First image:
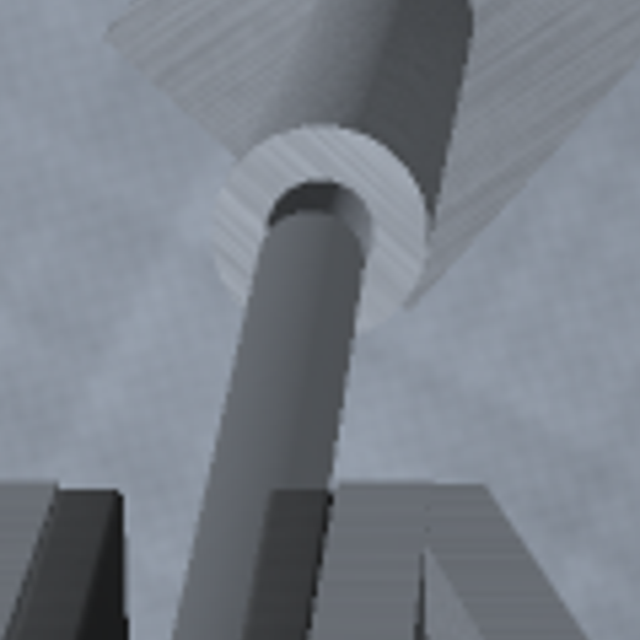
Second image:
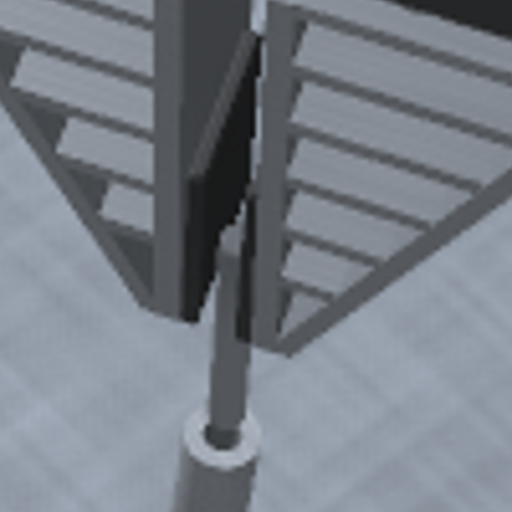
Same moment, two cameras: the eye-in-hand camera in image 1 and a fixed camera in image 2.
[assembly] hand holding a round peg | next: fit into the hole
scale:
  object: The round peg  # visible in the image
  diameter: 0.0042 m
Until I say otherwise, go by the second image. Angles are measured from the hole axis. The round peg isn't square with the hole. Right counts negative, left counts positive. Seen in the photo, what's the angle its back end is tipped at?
2°
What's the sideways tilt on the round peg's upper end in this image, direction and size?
Left, 2°
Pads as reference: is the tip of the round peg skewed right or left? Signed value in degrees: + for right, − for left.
0
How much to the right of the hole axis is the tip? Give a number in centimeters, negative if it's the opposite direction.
0.00
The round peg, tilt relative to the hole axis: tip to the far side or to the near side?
far side
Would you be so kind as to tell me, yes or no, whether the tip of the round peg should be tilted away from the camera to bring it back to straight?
No
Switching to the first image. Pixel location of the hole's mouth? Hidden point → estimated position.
(320, 233)
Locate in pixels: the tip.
(312, 256)
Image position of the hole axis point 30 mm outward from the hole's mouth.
(249, 437)
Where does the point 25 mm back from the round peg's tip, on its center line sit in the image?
(251, 577)
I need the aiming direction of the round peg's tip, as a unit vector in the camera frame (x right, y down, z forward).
[0.00, -0.23, 0.97]
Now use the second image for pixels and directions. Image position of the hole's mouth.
(222, 434)
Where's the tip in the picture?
(226, 414)
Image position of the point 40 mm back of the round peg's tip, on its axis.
(237, 270)
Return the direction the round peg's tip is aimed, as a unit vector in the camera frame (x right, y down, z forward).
[0.07, 0.42, 0.90]
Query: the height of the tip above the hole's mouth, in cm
0.42 cm
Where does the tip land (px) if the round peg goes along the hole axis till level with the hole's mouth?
(222, 434)
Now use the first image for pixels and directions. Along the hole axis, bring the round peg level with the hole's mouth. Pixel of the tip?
(320, 233)
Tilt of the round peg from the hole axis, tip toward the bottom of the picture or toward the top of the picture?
up
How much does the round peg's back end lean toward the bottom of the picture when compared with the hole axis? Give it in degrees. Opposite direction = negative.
11
